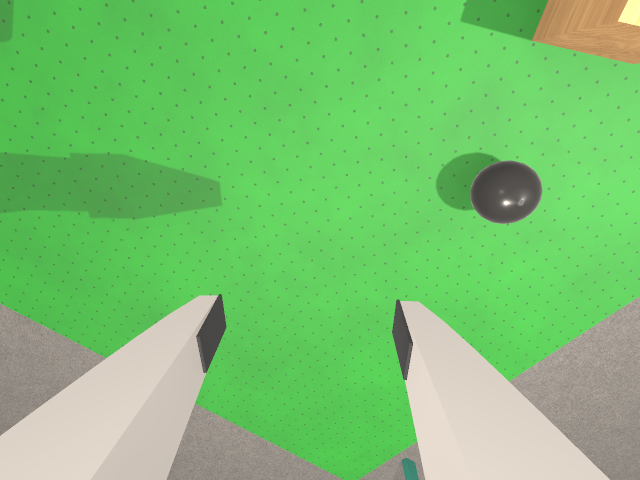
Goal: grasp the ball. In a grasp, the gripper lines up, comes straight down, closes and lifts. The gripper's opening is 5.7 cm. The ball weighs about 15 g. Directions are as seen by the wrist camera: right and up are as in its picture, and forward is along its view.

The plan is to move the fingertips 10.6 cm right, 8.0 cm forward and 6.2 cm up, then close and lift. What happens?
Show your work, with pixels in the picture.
Open fingertips: [445, 174] and [544, 176]
Their height above the table: 1.5 cm
Way in: clear.
The fingers overlap it by 2.2 cm from their tips.
Width at the pads: 3.5 cm
Once gripped, the pads press on it about 10° from head-on.
Weight: about 15 g
Center of mass: [504, 192], 0.9 cm horizontally from the middle of where it's gripped
The pads can hold that.
Answer: It's held firmly, and lifts cleanly.

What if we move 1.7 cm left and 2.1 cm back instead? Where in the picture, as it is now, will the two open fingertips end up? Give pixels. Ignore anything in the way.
[140, 328] and [350, 334]

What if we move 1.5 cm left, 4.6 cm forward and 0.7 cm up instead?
[220, 275] and [339, 278]

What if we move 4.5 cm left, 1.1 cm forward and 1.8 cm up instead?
[112, 256] and [264, 260]

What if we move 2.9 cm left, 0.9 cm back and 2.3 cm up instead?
[122, 243] and [306, 247]
